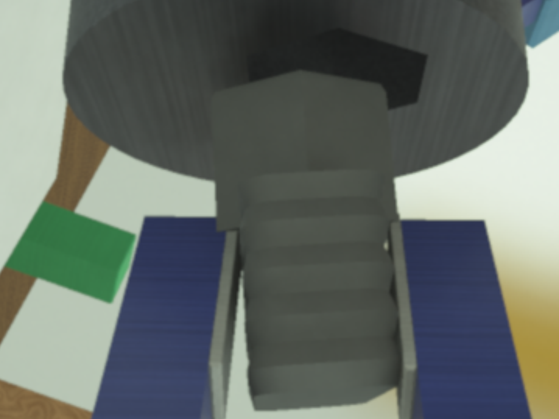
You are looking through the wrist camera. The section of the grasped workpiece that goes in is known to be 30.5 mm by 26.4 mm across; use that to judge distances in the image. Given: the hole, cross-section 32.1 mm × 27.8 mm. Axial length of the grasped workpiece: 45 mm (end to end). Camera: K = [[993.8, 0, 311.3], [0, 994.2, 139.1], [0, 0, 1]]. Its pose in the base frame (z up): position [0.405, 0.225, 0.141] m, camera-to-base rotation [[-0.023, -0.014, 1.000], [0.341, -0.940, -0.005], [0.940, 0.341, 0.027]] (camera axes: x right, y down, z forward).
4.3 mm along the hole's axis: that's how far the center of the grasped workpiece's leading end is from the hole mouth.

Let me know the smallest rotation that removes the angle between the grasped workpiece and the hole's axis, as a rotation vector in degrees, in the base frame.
[3, -4, -6]
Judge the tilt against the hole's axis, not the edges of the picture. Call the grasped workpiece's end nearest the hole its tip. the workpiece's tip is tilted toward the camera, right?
yes
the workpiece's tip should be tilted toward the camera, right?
no
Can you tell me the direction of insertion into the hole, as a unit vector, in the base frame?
[0.44, 0.85, -0.31]
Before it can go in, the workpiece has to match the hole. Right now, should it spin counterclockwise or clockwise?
counterclockwise
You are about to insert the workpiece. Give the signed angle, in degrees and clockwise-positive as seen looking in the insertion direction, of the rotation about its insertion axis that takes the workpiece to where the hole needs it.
-2°
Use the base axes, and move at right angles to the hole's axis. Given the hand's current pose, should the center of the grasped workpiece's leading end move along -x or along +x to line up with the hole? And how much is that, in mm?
0.0 mm
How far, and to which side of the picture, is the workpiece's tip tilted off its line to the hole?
4° to the left
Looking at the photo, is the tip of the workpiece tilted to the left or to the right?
To the left.
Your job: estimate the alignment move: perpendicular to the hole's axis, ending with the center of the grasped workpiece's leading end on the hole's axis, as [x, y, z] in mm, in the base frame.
[0.0, 2.2, 6.0]
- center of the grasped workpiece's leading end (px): (296, 104)
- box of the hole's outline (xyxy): [246, 31, 426, 121]
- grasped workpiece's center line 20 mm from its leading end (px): (305, 227)
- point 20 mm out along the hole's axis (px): (338, 196)
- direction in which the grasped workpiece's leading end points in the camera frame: [-0.07, -0.95, 0.30]
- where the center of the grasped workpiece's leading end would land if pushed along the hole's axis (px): (296, 80)
